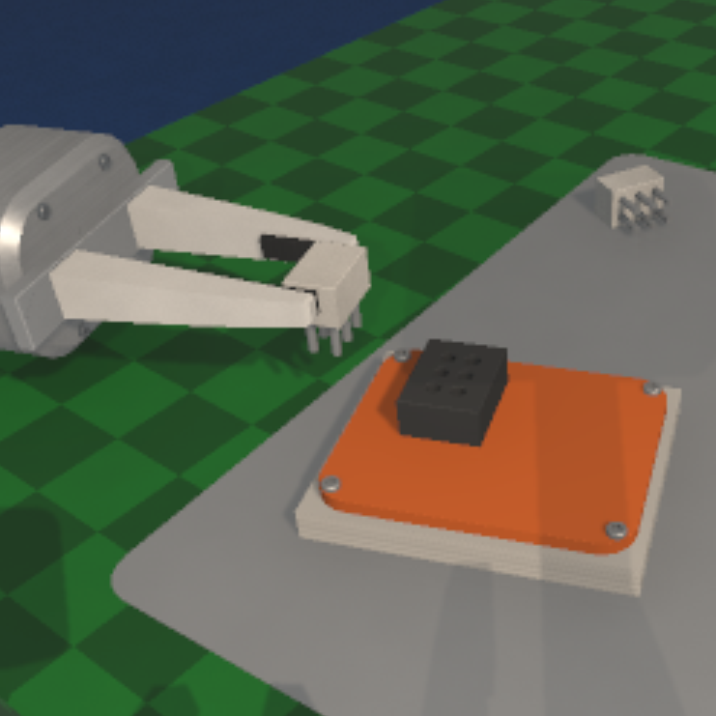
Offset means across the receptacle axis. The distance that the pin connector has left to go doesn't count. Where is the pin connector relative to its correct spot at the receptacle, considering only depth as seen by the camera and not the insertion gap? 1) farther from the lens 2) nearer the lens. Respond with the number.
1

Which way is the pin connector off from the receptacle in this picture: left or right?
left
